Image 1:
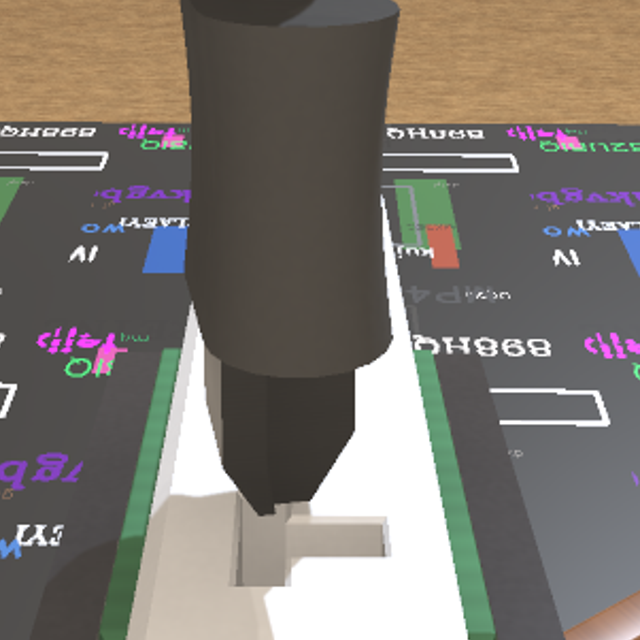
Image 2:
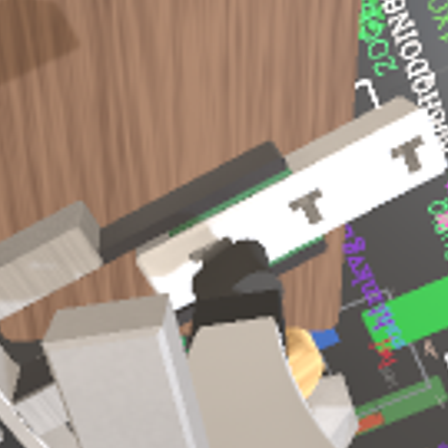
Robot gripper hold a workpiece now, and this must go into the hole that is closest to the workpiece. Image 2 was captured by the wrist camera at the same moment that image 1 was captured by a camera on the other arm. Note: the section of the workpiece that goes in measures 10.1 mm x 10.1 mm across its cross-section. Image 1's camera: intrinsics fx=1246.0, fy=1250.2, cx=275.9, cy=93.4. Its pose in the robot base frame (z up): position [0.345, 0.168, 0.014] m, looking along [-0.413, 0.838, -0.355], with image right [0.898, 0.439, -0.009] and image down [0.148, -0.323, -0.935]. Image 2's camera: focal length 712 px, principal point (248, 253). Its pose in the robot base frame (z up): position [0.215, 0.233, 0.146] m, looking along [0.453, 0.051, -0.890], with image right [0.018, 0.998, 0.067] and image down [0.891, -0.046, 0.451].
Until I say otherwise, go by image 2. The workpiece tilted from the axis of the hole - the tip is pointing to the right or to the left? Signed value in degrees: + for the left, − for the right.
1

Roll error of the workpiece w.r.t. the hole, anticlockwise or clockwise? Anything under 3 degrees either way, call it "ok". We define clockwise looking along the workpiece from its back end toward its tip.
Anticlockwise

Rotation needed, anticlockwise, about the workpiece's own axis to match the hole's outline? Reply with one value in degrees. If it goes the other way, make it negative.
-11

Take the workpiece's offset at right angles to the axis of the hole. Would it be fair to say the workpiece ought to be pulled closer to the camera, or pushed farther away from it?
pushed

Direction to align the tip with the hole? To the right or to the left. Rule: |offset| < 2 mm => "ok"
Left
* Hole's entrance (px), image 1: (311, 536)
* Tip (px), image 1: (281, 497)
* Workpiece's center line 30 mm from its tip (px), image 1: (280, 107)
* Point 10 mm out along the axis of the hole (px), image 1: (311, 409)
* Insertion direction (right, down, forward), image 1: [0.00, 0.96, 0.26]
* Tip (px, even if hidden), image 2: (221, 248)
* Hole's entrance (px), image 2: (211, 260)
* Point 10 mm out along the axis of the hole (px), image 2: (215, 275)
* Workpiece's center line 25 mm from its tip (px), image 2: (233, 285)
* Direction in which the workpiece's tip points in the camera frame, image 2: [-0.17, -0.41, 0.90]
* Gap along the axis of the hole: 0.2 mm
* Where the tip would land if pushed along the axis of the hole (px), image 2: (221, 248)
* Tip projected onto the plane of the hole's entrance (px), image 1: (281, 499)

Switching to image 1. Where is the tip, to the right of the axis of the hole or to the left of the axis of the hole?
Left

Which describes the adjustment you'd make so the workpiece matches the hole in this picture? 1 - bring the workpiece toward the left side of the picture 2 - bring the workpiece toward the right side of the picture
2
